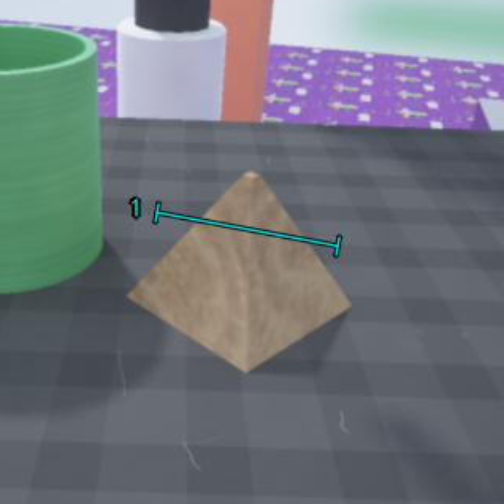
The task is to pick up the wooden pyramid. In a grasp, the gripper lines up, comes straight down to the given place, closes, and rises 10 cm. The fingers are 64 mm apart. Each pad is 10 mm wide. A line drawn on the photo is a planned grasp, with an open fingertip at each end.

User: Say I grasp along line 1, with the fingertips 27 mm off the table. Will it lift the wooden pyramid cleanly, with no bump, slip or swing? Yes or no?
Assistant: No
